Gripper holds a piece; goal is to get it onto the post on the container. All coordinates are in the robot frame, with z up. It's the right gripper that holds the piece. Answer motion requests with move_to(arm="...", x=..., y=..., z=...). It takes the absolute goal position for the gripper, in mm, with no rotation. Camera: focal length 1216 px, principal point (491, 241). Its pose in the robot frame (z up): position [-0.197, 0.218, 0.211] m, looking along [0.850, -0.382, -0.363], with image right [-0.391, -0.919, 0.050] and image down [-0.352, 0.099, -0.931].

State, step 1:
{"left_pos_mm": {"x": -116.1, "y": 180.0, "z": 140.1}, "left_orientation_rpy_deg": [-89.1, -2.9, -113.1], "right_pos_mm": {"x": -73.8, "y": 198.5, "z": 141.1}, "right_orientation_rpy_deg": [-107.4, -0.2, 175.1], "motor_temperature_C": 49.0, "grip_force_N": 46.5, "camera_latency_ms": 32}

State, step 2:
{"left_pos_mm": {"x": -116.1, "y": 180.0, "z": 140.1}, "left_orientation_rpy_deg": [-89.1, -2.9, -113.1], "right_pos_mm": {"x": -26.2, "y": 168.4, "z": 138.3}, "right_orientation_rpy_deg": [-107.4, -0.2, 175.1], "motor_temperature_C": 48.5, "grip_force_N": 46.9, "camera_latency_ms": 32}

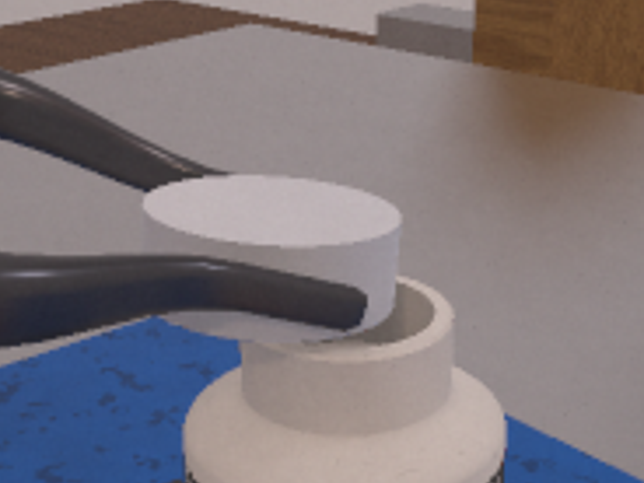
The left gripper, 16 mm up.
move_to(arm="left", x=-116.1, y=180.0, z=156.1)
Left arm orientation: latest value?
[-89.1, -2.9, -113.1]
